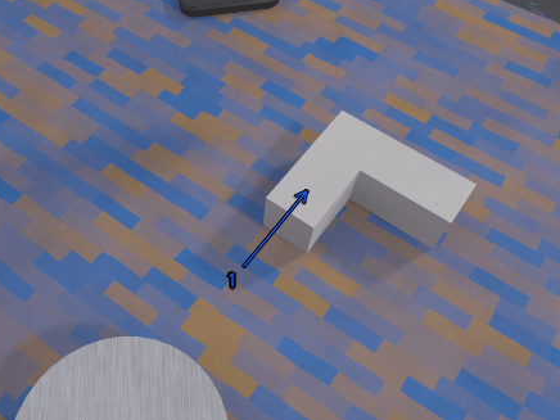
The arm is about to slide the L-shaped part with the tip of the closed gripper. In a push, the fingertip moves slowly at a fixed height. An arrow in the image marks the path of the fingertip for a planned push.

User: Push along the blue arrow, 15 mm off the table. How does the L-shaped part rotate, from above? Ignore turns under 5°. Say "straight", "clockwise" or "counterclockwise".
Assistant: clockwise
